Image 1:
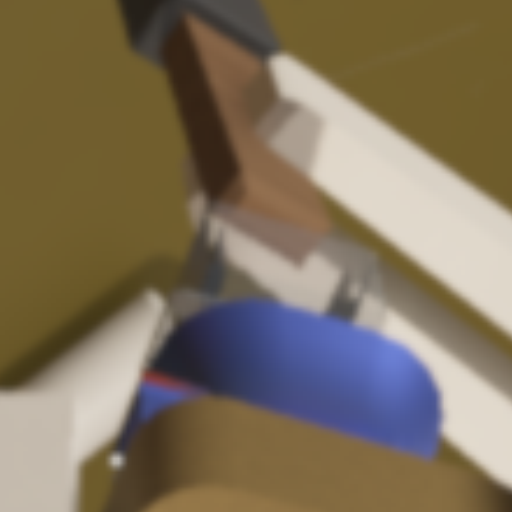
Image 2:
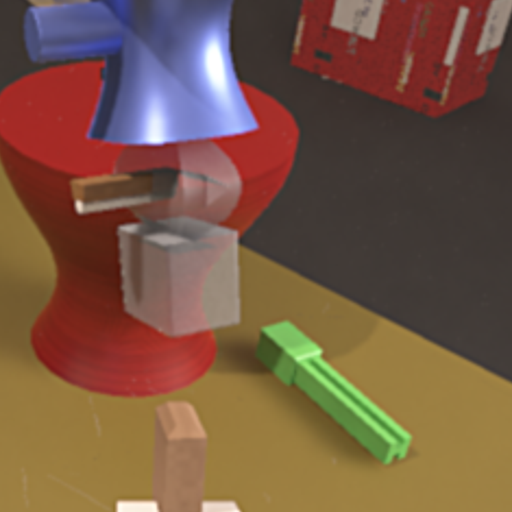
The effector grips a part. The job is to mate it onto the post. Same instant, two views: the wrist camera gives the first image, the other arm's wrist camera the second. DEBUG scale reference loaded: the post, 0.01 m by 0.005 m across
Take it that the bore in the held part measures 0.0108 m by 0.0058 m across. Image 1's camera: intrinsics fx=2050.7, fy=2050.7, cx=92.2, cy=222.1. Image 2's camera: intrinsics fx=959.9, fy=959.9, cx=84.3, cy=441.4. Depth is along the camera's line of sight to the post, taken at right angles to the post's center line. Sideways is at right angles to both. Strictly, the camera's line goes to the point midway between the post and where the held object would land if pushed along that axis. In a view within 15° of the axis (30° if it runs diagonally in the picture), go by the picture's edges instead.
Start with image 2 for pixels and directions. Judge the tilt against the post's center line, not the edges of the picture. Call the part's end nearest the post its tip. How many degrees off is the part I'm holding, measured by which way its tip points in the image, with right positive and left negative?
6°
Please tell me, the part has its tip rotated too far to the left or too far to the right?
Too far to the right.
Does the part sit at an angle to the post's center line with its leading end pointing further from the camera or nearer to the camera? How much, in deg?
Nearer, 1°
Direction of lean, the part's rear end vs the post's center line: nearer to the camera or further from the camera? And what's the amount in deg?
Further, 1°
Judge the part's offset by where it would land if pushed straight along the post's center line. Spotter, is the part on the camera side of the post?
No
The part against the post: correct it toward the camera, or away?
toward the camera
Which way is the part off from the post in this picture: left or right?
left
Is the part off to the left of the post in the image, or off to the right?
It's off to the left.
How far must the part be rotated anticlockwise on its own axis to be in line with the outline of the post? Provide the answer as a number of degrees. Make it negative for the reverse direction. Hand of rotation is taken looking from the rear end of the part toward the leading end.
-16
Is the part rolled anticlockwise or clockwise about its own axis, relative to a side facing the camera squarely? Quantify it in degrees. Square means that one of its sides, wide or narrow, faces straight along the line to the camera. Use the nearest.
Anticlockwise, 25°
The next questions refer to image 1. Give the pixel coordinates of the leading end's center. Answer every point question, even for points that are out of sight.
(272, 273)
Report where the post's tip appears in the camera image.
(273, 225)
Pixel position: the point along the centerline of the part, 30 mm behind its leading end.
(295, 471)
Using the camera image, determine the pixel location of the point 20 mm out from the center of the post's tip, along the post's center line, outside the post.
(310, 323)
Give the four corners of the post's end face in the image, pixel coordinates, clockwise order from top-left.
(247, 193), (315, 235), (299, 257), (230, 215)
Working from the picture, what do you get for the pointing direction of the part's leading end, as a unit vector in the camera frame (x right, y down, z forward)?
[0.02, -0.44, 0.90]
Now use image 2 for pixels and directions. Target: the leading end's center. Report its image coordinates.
(180, 317)
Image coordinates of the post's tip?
(180, 413)
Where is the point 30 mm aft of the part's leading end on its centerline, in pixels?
(166, 64)
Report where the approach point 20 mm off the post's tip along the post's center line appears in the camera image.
(188, 261)
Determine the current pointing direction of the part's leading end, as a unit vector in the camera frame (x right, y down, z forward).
[0.09, 0.92, 0.39]
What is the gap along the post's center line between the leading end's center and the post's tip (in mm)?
12.3 mm
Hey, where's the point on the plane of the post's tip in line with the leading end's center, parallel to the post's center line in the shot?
(176, 406)
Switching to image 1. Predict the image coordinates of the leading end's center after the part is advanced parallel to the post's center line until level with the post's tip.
(252, 216)
